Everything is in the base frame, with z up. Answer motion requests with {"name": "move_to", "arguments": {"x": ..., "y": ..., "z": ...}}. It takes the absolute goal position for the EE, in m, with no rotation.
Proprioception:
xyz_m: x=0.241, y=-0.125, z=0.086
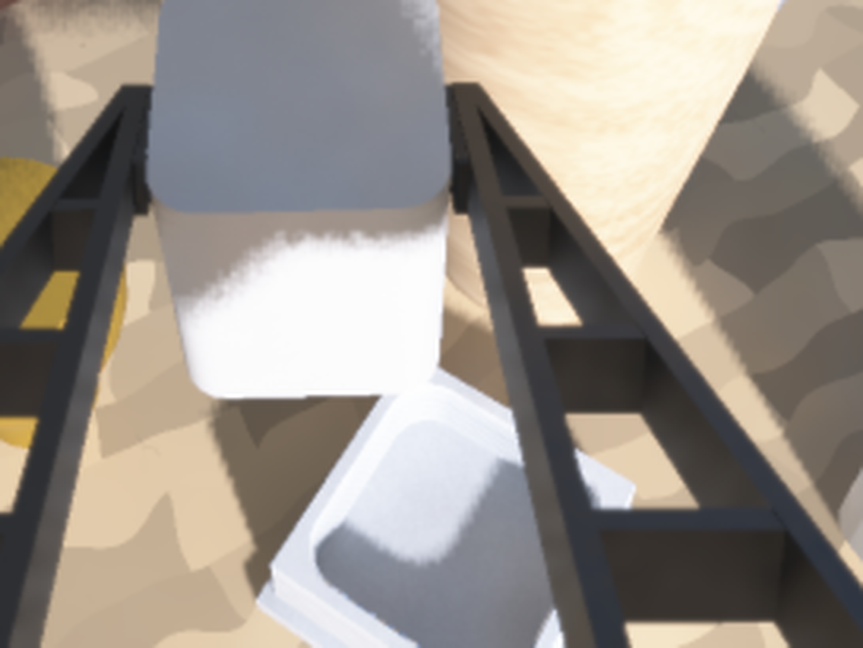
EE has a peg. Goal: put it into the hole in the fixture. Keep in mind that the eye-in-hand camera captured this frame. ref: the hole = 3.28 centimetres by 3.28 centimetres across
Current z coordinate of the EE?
0.086 m
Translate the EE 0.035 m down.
{"name": "move_to", "arguments": {"x": 0.241, "y": -0.125, "z": 0.051}}
